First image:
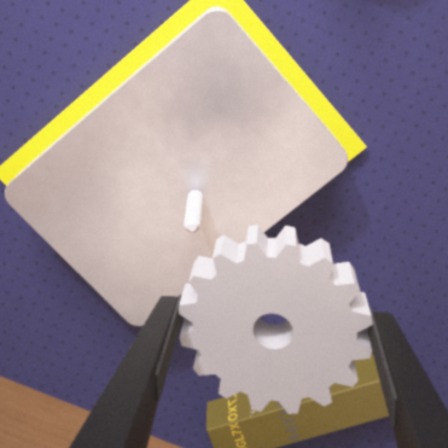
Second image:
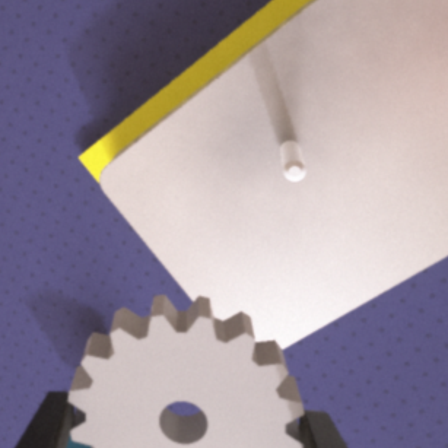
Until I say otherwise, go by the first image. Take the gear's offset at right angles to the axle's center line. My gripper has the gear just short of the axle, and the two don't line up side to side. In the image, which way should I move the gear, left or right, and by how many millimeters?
Left, 25.1 mm
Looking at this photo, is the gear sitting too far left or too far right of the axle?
It's sitting too far right.
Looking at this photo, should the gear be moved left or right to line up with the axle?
It should be moved left.
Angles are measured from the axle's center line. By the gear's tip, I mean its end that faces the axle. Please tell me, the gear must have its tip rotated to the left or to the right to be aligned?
To the left.
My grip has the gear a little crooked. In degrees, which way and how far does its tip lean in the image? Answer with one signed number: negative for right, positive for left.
-7.2°
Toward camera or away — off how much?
24.0 mm toward the camera.
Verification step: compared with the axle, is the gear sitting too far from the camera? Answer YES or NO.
NO
